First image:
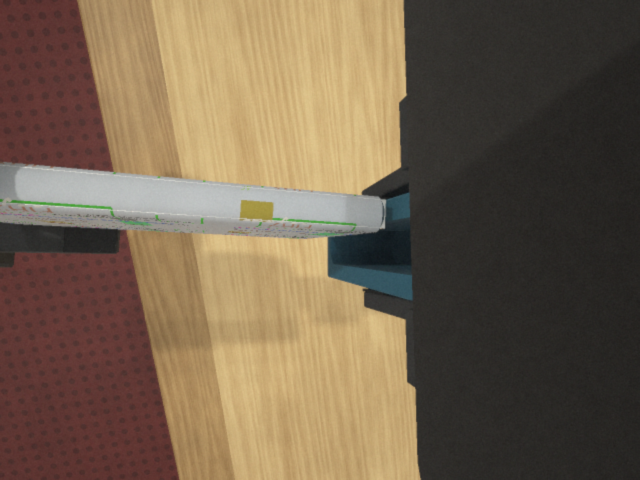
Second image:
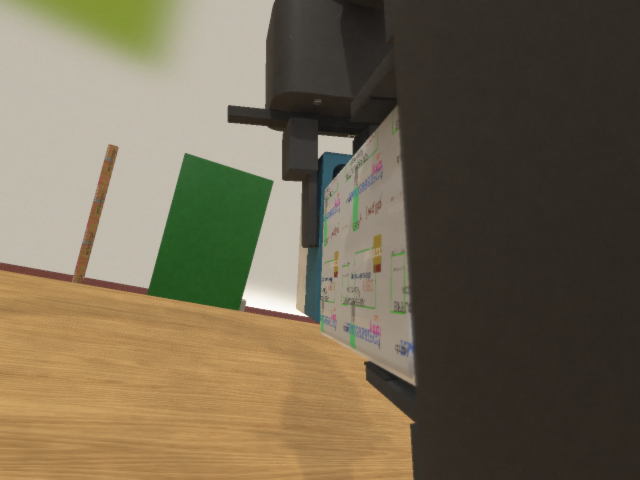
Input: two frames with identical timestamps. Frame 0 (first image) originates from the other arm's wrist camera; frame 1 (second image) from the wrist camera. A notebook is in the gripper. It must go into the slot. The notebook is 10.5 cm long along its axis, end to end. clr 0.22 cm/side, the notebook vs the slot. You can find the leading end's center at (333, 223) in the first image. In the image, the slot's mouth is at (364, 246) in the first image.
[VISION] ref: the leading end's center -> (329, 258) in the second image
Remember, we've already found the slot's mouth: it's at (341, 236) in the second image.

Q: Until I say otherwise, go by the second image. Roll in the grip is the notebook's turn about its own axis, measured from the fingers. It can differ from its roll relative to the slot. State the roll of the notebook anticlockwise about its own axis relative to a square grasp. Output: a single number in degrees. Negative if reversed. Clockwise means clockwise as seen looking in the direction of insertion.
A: -6
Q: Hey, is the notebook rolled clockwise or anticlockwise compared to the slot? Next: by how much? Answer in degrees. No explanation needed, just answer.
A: 0°
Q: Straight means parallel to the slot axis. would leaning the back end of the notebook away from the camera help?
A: yes
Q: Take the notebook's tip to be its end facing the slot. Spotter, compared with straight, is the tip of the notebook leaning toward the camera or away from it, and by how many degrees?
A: Away from the camera, 2°
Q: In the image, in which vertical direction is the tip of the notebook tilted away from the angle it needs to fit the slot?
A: Down
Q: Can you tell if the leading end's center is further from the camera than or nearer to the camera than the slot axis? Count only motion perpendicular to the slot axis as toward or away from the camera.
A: nearer
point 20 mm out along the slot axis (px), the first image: (300, 247)
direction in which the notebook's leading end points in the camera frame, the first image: [0.96, 0.05, 0.29]
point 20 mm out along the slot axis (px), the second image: (353, 234)
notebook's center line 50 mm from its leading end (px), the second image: (359, 248)
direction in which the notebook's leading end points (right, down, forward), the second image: [-0.21, 0.13, 0.97]
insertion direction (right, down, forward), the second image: [-0.25, 0.06, 0.97]
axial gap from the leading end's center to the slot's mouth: 6 mm
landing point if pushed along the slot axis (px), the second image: (326, 258)
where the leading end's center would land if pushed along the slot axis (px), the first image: (352, 223)
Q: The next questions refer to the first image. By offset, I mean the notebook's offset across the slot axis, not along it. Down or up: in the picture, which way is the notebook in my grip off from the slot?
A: up
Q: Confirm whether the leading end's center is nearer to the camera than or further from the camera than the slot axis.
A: further
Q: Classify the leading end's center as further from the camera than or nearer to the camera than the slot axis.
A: further
